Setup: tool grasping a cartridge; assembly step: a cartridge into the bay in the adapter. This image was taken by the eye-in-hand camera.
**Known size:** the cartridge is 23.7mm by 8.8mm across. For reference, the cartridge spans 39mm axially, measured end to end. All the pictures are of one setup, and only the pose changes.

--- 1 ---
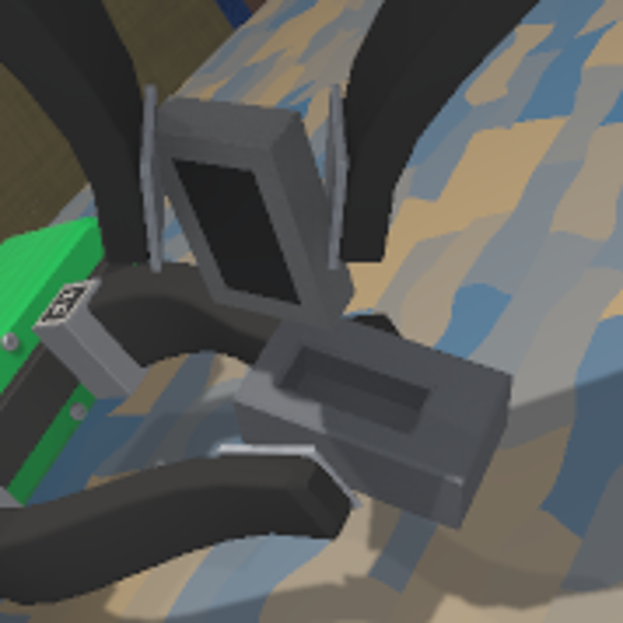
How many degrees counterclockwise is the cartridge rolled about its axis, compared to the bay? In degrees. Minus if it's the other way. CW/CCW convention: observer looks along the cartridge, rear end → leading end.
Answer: -1.9

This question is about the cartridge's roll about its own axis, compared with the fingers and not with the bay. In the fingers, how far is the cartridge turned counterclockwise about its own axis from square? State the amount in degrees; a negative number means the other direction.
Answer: -31.5

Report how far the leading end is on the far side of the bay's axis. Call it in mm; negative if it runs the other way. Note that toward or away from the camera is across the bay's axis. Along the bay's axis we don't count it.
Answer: 12

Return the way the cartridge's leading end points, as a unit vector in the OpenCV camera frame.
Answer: [0.26, 0.61, 0.75]

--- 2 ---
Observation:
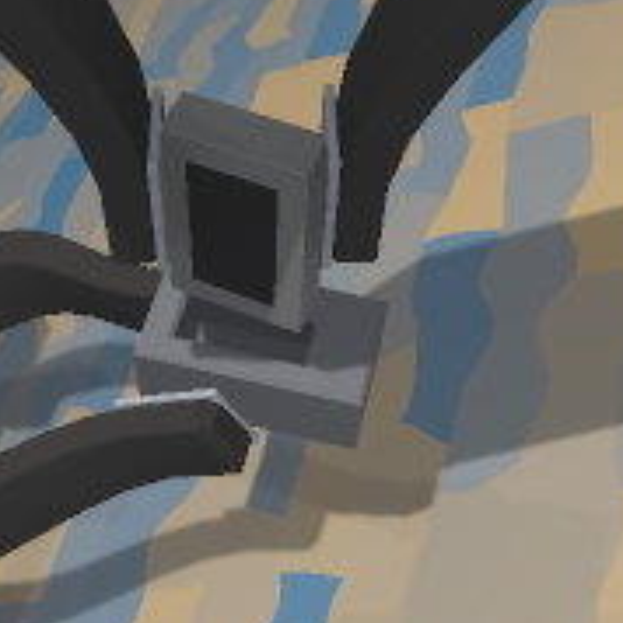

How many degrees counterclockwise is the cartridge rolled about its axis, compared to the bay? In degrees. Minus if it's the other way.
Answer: -9.1

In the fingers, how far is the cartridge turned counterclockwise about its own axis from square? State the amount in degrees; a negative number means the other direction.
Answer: -24.6

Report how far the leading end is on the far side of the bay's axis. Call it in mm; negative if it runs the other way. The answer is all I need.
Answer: -2

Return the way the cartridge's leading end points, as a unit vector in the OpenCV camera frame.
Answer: [-0.02, 0.51, 0.86]

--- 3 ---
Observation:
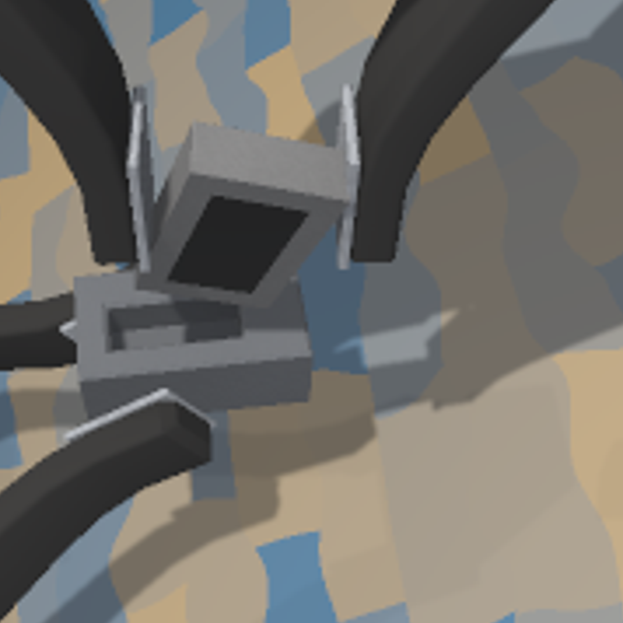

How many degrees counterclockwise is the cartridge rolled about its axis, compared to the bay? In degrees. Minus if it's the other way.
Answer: -6.6

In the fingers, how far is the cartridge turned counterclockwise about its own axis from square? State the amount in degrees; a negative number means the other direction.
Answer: -1.6

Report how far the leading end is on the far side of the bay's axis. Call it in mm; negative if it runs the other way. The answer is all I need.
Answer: -1

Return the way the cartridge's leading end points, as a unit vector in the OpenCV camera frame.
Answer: [-0.32, 0.33, 0.89]

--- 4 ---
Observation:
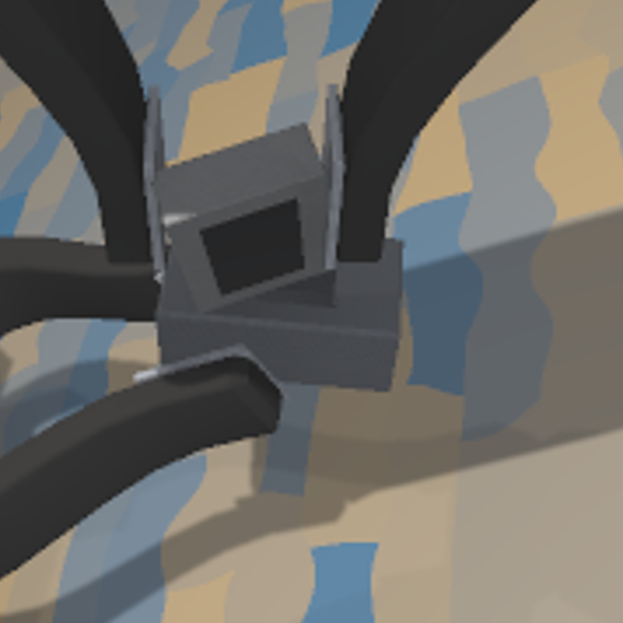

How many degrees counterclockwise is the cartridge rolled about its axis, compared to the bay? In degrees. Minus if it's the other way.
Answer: 23.6

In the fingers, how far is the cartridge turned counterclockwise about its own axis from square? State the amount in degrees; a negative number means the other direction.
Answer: 17.4

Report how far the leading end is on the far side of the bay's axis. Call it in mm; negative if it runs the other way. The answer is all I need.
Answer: -2

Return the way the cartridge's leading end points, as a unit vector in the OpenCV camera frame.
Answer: [0.06, 0.24, 0.97]

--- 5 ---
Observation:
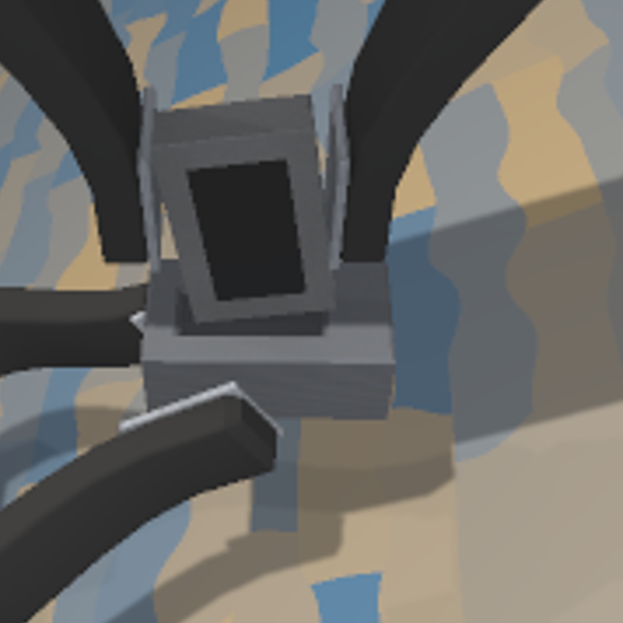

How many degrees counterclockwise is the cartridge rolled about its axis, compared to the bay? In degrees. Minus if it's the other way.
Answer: 1.4

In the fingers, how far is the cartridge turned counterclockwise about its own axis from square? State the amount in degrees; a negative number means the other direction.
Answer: -0.1

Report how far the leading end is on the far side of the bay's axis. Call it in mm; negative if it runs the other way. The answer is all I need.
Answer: 1

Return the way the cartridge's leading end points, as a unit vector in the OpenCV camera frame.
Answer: [0.12, 0.60, 0.79]

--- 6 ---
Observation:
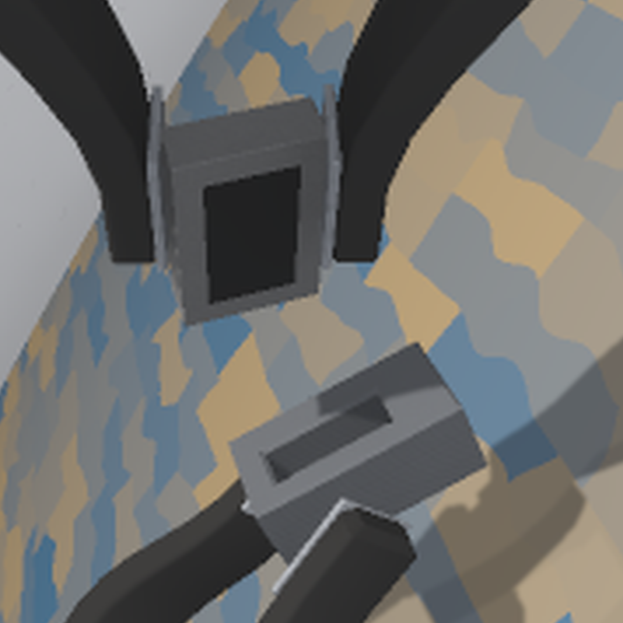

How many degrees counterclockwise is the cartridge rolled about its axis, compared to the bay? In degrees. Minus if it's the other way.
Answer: -1.6

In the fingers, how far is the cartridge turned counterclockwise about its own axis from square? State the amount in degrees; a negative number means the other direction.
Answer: 16.6

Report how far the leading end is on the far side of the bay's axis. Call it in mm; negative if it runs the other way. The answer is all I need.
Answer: 4

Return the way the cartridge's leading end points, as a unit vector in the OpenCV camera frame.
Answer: [-0.02, 0.51, 0.86]

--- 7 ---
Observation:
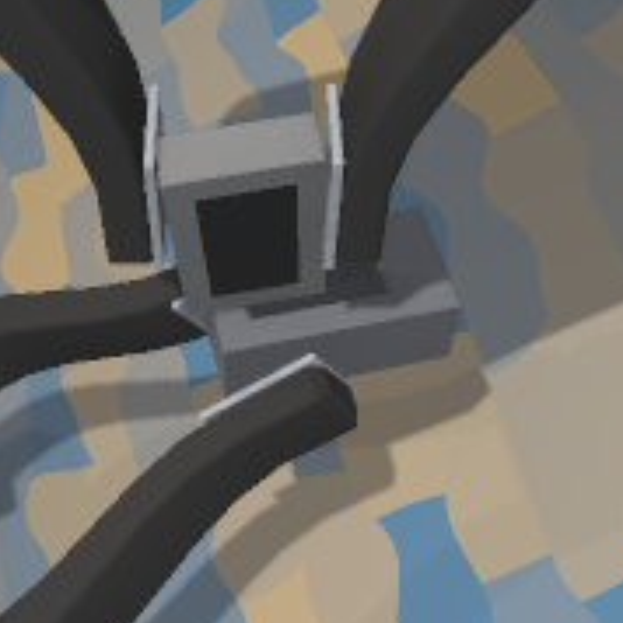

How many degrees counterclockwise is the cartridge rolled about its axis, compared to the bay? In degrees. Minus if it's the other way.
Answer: -4.5

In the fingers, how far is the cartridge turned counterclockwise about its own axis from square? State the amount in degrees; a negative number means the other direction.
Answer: 8.7

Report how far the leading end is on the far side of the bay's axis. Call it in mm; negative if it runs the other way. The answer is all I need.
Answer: -2

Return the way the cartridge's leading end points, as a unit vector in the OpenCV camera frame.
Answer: [0.04, 0.40, 0.92]

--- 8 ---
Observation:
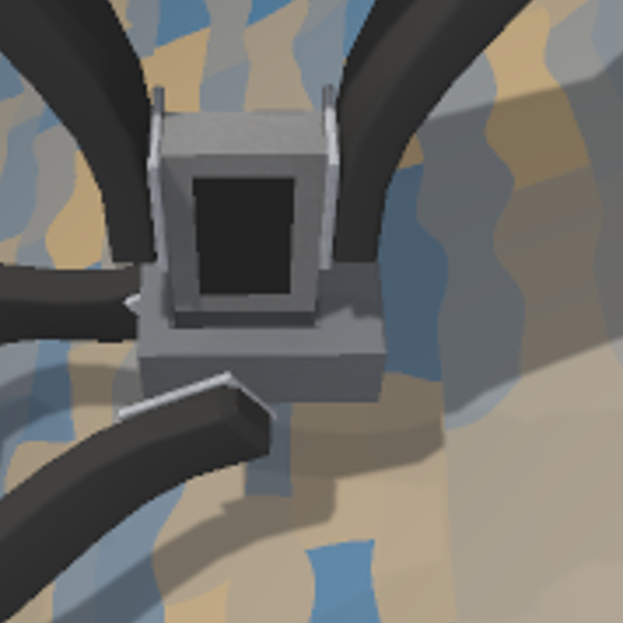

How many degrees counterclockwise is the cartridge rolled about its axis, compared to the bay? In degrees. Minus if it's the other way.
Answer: 0.0

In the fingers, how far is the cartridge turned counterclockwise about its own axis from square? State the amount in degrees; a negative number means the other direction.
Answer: 0.0

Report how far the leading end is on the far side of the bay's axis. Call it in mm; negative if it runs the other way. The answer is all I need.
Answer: 0

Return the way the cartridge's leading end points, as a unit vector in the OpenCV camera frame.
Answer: [-0.02, 0.51, 0.86]
